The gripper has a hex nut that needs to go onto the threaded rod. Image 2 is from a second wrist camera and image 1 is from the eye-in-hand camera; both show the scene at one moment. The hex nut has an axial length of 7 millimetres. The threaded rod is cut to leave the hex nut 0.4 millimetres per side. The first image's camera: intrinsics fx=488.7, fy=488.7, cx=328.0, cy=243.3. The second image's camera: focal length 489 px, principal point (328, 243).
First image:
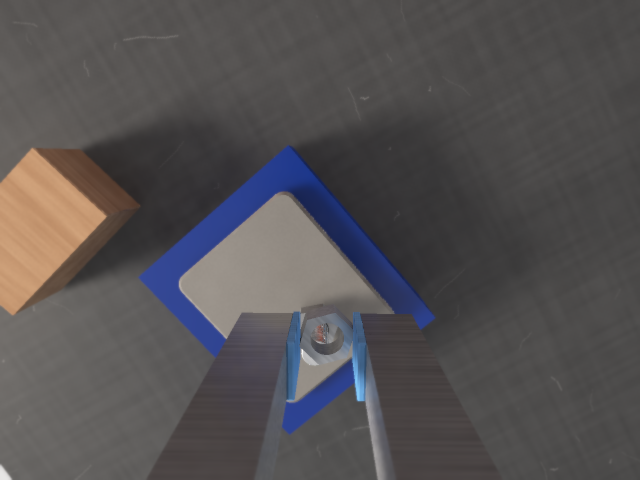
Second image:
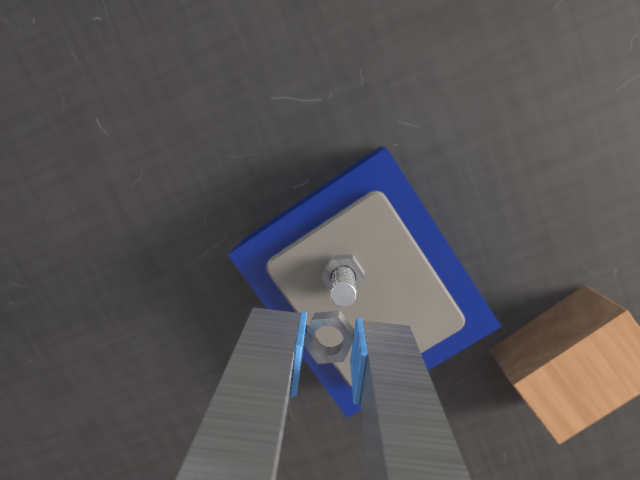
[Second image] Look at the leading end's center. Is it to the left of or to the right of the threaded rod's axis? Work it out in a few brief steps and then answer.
Leading end at (330, 332), threaded rod at (343, 295)
Gap along the axis ≈ 6.4 mm
Pushed straight on, it lands at (330, 324)
Its miss has a component of 12.1 px to the left
Scale that way ≈ 3.33 px/mm
Offset = 12.1 / 3.33 = 3.6 mm
So: left
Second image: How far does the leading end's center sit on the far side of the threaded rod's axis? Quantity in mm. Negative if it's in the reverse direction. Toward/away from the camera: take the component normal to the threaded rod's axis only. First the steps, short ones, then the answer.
The second image: leading end at (330, 332), threaded rod at (343, 295)
The first image: leading end at (325, 328), threaded rod at (315, 353)
Let g be the gap along the axis, d the offset away from the second image's camera, and s the offset to the right in the second image
s ≈ -3.6 mm
In the second image it looks 10.7 mm out along the axis: 0.31 g + 0.95 d + 0.04 s = 10.7
In the first image it looks -6.4 mm out along the axis: 0.39 g - 0.92 d + 0.1 s = -6.4
Solving: g = 6.5 mm, d = 9.3 mm
So: +9.3
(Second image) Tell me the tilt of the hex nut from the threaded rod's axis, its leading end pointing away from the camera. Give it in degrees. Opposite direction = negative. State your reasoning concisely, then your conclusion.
If it were straight, the hex nut would be seen about 22° from end-on
It's seen about 20° from end-on
Its rear end leans 22 - 20 = 2° nearer to the camera, so its leading end points further from the camera
So: +2
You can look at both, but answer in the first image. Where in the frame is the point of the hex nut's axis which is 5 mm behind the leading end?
(326, 336)
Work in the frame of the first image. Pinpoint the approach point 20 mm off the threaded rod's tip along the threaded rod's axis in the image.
(314, 385)
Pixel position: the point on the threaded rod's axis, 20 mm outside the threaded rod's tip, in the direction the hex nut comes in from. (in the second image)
(343, 319)
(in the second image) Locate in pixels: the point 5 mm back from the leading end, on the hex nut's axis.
(328, 338)
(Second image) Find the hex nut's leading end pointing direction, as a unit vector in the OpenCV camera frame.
[0.09, -0.16, 0.98]
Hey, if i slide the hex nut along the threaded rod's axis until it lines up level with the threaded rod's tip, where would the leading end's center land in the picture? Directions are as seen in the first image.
(324, 321)
